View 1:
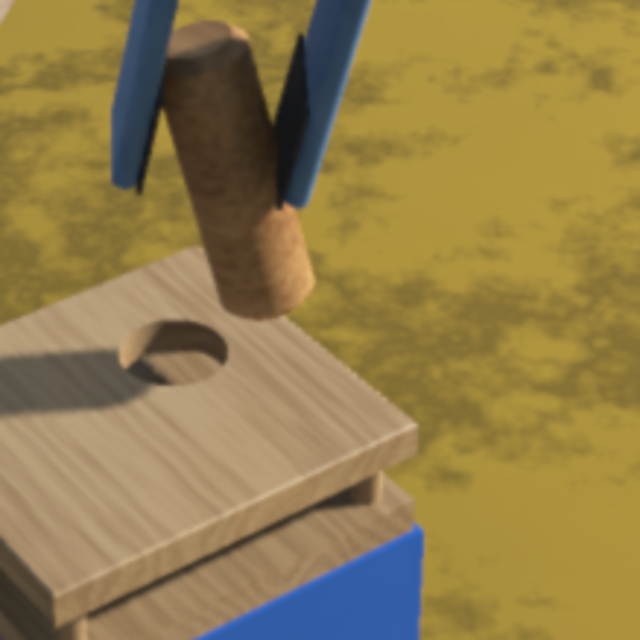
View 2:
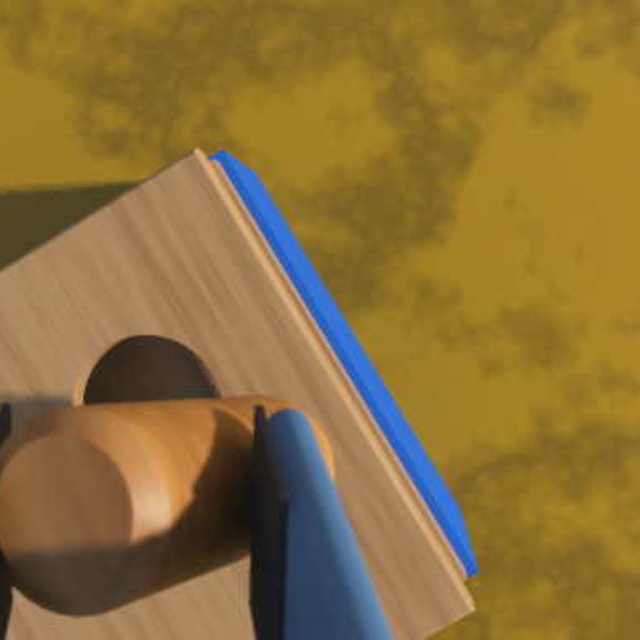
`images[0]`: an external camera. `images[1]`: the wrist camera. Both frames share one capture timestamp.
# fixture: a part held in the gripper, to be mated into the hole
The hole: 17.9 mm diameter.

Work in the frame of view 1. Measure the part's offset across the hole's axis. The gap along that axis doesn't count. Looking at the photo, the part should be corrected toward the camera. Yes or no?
No
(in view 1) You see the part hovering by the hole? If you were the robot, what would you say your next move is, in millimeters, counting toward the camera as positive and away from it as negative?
-3.3 mm
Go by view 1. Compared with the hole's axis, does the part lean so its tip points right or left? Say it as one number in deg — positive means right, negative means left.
+13
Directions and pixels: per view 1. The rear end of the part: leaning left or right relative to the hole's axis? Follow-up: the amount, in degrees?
13 degrees left
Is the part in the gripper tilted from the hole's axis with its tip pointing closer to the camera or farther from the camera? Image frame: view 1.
Closer
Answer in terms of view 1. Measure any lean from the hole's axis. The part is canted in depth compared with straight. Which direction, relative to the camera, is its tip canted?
Toward the camera
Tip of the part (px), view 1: (269, 299)
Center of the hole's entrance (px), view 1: (173, 352)
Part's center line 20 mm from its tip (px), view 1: (239, 194)
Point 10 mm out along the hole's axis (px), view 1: (172, 302)
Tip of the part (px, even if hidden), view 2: (268, 468)
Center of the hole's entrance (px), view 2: (146, 412)
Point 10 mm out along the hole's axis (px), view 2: (129, 421)
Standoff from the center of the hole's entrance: 12.8 mm
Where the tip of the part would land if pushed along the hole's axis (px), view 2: (278, 452)
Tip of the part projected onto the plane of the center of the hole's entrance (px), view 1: (269, 363)
